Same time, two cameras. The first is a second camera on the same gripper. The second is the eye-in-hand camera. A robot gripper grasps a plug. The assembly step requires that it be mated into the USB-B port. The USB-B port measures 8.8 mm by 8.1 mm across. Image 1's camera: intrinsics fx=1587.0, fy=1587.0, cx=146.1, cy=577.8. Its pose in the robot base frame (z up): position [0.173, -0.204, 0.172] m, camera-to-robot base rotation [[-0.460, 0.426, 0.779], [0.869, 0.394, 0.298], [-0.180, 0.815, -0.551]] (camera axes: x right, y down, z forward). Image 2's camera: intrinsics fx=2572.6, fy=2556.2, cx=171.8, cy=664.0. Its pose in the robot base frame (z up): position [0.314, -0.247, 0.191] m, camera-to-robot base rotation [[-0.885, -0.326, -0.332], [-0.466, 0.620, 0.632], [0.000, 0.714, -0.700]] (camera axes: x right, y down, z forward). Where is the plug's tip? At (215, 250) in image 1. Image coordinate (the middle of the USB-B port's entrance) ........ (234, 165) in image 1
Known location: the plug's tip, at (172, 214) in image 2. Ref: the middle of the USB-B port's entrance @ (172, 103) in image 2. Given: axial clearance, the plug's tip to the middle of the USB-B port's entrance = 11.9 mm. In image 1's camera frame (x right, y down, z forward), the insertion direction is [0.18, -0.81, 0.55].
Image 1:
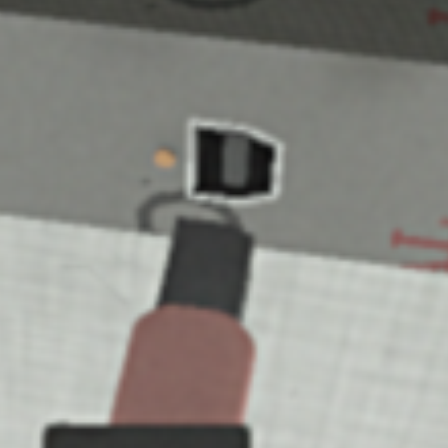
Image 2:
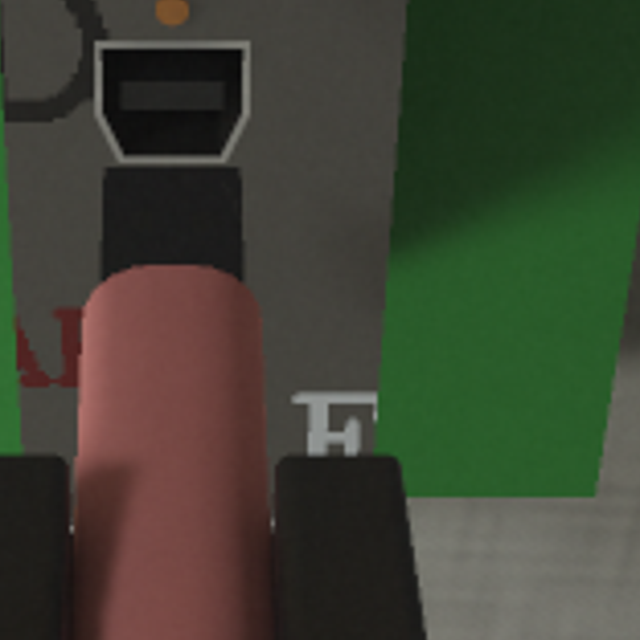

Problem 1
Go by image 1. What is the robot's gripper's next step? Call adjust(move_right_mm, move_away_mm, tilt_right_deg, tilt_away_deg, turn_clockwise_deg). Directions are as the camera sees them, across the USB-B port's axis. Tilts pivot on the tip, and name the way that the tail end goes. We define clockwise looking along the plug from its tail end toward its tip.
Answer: adjust(0.0, 0.0, 0, 0, 0)
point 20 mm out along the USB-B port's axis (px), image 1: (201, 313)
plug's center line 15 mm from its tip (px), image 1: (188, 370)
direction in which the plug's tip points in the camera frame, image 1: [0.18, -0.81, 0.55]
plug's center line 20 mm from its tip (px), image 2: (172, 431)
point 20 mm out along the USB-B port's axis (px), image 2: (172, 297)
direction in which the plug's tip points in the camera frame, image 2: [0.00, -0.71, 0.70]
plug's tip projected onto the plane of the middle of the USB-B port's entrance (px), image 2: (172, 103)
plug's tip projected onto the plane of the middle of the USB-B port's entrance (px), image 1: (234, 165)
